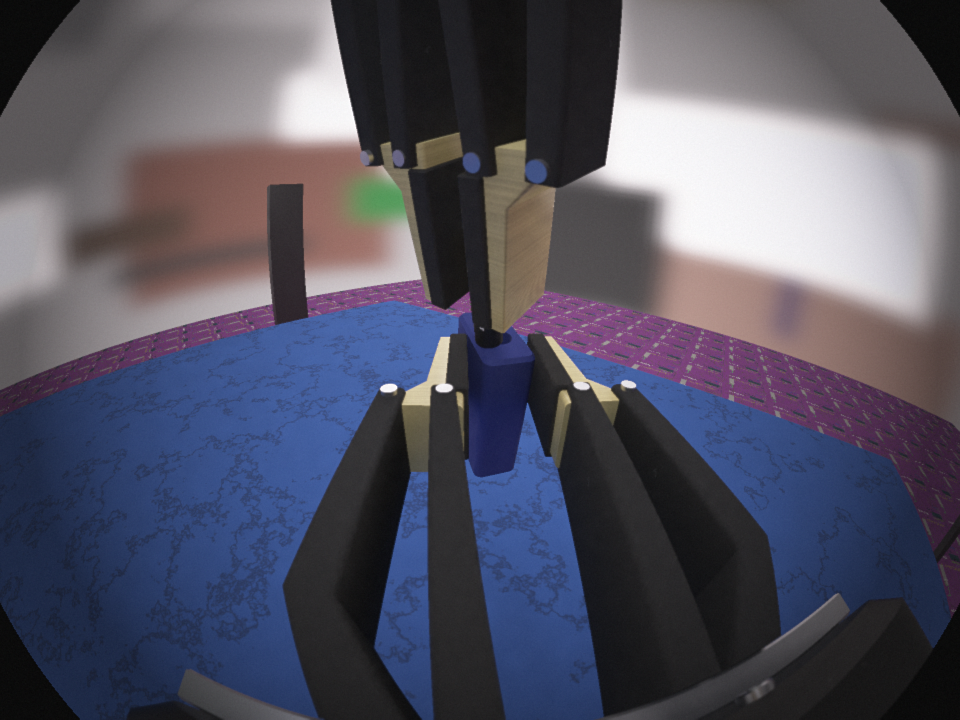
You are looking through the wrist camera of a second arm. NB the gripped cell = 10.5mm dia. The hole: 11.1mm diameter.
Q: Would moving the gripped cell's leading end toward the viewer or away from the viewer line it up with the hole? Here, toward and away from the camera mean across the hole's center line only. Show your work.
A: Tip at (489, 339), hole at (497, 337)
Gap along the axis ≈ 1.3 mm
Pushed straight in, it lands at (488, 342)
Its miss has a component of 6.2 px toward the viewer
Scale that way ≈ 1.3 px/mm
Offset = 6.2 / 1.3 = 4.8 mm
So: Away
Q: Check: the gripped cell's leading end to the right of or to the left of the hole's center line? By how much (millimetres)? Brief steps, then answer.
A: Tip at (489, 339), hole at (497, 337)
Gap along the axis ≈ 1.3 mm
Pushed straight in, it lands at (488, 342)
Its miss has a component of 8.5 px to the left
Scale that way ≈ 2.62 px/mm
Offset = 8.5 / 2.62 = 3.2 mm
So: Left, 3.2 mm
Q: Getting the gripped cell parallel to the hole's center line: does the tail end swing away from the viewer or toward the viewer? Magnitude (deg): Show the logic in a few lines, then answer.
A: Tip at (489, 339)
10 mm back along its center line: (487, 318)
If it were straight, that would be at (491, 315)
The difference has a component of 3.0 px toward the viewer
At about 1.22 px/mm, that's 3.0 / 1.22 = 2.5 mm
Its tail end leans asin(2.5 / 10) = 14° that way, so its tip points away from the viewer
So: Away, 14°
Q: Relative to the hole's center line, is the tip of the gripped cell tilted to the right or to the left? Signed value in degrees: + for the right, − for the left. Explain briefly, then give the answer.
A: Tip at (489, 339)
10 mm back along its center line: (487, 318)
If it were straight, that would be at (491, 315)
The difference has a component of 2.9 px to the left
At about 2.81 px/mm, that's 2.9 / 2.81 = 1.0 mm
Its tail end leans asin(1.0 / 10) = 6° that way, so its tip points to the right
So: 6
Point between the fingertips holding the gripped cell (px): (484, 295)
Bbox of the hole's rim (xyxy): [483, 330, 512, 344]
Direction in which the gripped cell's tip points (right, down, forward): [0.06, 0.68, 0.73]
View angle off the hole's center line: 61°
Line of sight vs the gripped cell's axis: 47°
